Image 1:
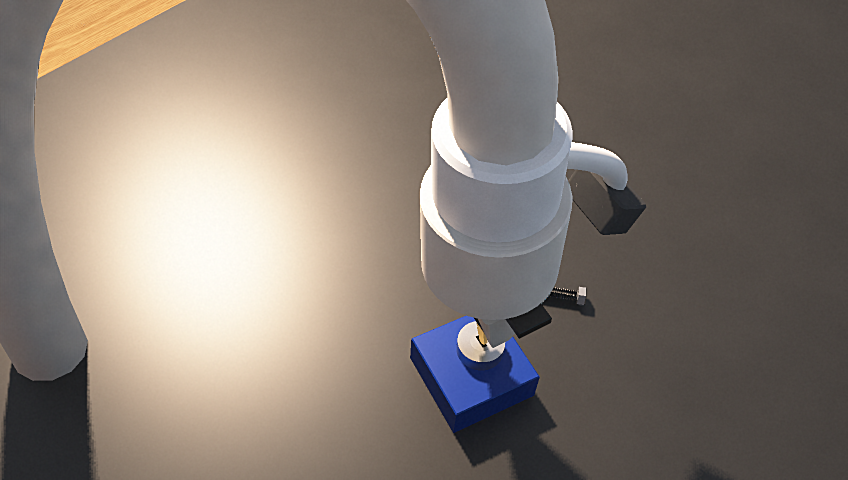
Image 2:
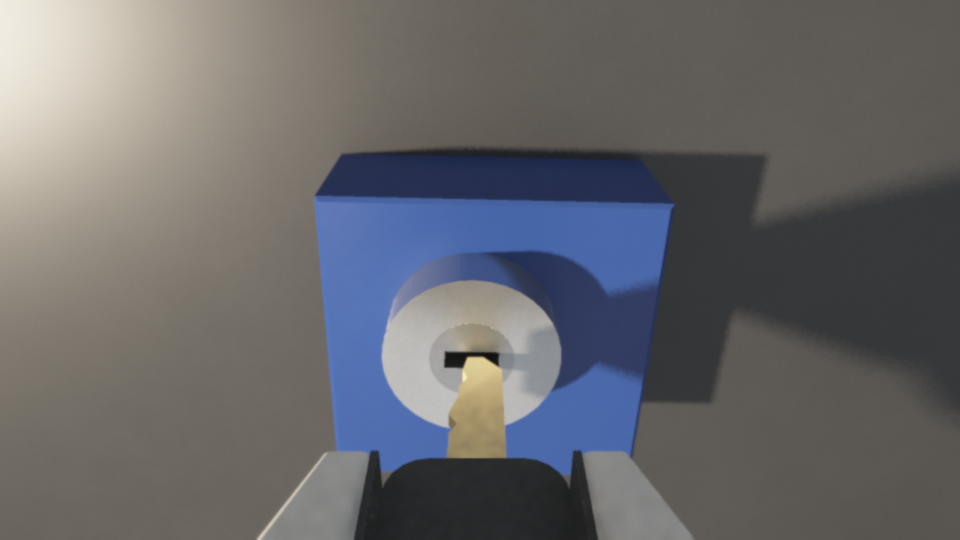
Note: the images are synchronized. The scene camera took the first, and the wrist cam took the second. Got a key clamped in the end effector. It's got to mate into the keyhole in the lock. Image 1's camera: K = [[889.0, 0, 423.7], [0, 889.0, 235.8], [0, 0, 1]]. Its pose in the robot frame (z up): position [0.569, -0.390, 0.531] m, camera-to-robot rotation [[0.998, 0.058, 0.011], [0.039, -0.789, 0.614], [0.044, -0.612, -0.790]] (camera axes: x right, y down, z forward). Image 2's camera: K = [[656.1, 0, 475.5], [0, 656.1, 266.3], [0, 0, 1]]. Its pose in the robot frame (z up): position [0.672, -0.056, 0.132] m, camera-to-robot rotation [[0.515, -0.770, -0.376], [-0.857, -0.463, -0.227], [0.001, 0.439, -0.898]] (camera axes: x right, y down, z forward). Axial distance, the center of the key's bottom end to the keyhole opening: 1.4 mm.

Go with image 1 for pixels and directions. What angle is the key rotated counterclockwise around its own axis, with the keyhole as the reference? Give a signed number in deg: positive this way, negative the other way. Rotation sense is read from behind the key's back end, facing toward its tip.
1

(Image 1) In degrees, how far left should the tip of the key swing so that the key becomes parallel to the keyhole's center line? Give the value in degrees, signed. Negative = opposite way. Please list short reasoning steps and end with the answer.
Tip at (482, 340)
10 mm back along its center line: (482, 333)
If it were straight, that would be at (483, 332)
The difference has a component of 1.6 px left
At about 1.58 px/mm, that's 1.6 / 1.58 = 1.0 mm
Its back end leans asin(1.0 / 10) = 6° that way, so its tip points right
Answer: 6

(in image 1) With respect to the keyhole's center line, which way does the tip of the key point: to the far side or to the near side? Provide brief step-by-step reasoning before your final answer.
If it were straight, the key would be seen about 32° from end-on
It's seen about 27° from end-on
Its back end leans 32 - 27 = 5° to the near side, so its tip points to the far side
Answer: far side

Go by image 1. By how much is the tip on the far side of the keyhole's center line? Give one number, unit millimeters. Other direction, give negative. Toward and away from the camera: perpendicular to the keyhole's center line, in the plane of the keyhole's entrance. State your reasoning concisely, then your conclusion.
Image 1: tip at (482, 340), keyhole at (481, 341)
Image 2: tip at (475, 363), keyhole at (471, 360)
Let g be the gap along the axis, d the offset away from image 1's camera, and s the offset to the right in image 1
s ≈ 0.6 mm
In image 1 it looks 0.4 mm out along the axis: 0.52 g + 0.85 d = 0.4
In image 2 it looks 0.6 mm out along the axis: 0.56 g - 0.53 d - 0.64 s = 0.6
Solving: g = 1.4 mm, d = -0.4 mm
Answer: -0.4
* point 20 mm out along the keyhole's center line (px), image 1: (484, 324)
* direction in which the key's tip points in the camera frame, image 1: [0.07, 0.56, 0.83]
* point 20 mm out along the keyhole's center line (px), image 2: (470, 438)
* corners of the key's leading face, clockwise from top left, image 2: (467, 357), (483, 357), (483, 369), (467, 369)
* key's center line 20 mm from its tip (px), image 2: (475, 456)
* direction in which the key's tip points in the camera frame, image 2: [0.00, -0.56, 0.83]
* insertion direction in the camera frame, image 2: [0.00, -0.44, 0.90]
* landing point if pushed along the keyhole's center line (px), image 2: (475, 359)
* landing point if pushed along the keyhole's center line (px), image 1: (482, 341)
